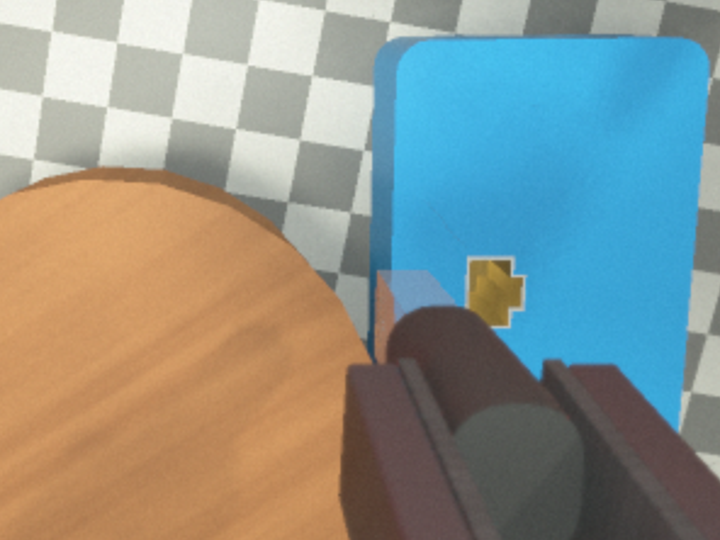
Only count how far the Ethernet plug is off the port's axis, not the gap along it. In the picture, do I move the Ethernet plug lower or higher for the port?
Move it lower in the picture.
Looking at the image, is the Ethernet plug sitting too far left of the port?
Yes
